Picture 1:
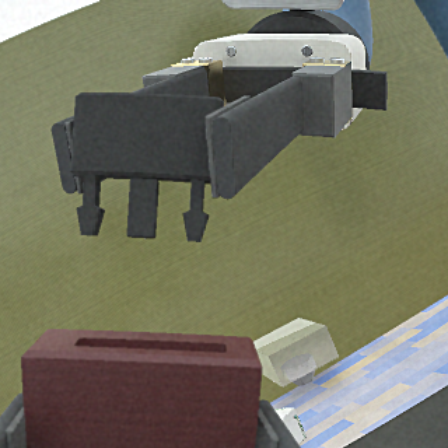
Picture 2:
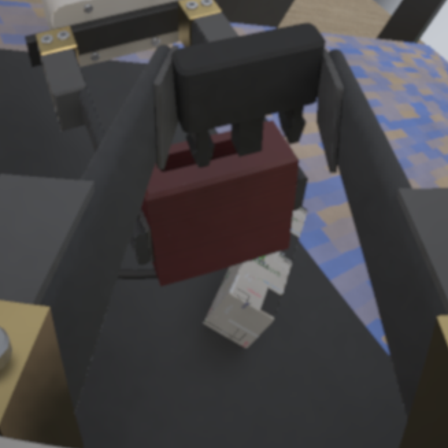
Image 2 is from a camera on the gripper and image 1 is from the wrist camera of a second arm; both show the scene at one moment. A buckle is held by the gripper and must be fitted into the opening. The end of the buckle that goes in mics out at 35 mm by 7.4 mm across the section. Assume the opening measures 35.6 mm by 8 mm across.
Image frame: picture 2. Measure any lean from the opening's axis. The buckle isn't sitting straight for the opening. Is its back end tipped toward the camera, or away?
Toward

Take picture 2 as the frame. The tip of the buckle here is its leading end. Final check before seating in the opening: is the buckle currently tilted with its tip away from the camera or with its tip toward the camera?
It is tilted with its tip 6° away from the camera.

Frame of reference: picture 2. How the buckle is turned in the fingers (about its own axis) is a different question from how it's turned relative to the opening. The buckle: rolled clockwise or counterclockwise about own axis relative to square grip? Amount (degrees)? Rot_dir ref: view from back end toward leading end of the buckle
21 deg counterclockwise

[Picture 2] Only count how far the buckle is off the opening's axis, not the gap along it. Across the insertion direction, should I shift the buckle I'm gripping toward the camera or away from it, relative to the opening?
I should shift it away from the camera.

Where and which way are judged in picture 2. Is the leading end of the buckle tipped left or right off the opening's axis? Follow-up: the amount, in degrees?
0 deg
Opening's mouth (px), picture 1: x=150, y=344
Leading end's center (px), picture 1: x=141, y=238
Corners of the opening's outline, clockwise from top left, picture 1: x=79, y=337, x=225, y=343, x=227, y=352, x=73, y=346
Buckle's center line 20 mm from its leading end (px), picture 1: x=145, y=164
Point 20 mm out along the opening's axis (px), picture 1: x=152, y=260
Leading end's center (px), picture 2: x=246, y=146
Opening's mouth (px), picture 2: x=207, y=152
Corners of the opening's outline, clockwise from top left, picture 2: x=155, y=157, x=251, y=133, x=259, y=148, x=161, y=173
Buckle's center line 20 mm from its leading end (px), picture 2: x=248, y=98
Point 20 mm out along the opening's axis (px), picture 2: x=206, y=108
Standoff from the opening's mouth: 23 mm
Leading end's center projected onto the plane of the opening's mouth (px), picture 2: x=245, y=197
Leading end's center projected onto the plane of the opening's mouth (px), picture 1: x=139, y=321

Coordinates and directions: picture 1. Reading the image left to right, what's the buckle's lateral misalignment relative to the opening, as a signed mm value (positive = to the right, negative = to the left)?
-3 mm

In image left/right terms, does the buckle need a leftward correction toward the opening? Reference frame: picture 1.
No
